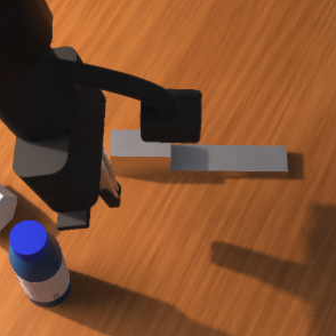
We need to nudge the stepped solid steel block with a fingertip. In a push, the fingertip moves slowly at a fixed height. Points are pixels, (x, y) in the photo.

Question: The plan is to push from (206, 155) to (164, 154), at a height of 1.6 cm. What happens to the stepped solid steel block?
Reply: It slides along with almost no turn.
